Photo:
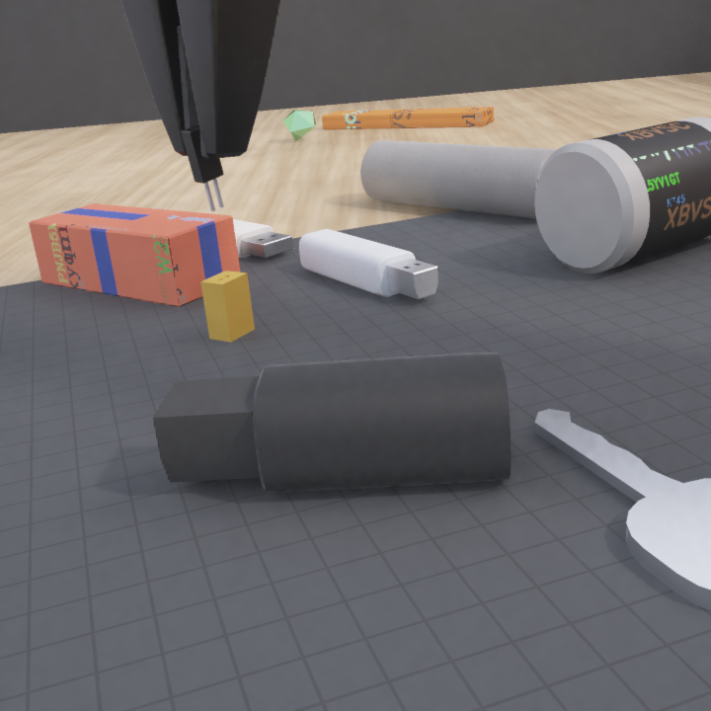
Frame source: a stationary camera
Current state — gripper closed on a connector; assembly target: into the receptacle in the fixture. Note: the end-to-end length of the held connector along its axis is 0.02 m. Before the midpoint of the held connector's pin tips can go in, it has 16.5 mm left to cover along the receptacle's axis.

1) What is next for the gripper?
Swing the connector's tail end 6.5 degrees to the right and 5.9 degrees further from the camera, pivoting on its bottom. Roll it 13.6 degrees anticlockwise, as seen from its tail end. Move the connector 0.8 mm to the left and 1.2 mm nearer to the camera. Then slide it straight in.
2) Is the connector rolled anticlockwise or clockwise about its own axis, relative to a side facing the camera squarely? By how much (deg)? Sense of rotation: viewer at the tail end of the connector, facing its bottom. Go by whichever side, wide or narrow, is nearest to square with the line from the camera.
Hard to tell from this view: somewhere between 8.0 degrees anticlockwise and 42.0 degrees anticlockwise. A closer look or another angle would help.
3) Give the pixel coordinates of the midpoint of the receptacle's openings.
(224, 277)
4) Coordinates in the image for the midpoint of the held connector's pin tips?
(217, 208)
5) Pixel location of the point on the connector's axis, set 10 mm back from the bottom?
(206, 168)
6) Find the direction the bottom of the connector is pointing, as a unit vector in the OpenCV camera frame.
[0.18, 0.86, 0.48]
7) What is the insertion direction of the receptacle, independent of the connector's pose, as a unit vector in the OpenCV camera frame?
[0.08, 0.92, 0.37]
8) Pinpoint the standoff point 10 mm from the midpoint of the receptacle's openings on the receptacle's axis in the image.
(218, 237)
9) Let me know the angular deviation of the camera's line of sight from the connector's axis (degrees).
72.7
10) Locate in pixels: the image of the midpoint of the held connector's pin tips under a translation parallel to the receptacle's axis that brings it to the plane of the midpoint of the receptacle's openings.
(227, 275)
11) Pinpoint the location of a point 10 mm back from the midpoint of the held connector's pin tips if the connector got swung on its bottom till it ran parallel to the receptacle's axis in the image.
(211, 166)
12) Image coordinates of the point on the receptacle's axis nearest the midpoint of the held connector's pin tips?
(214, 210)
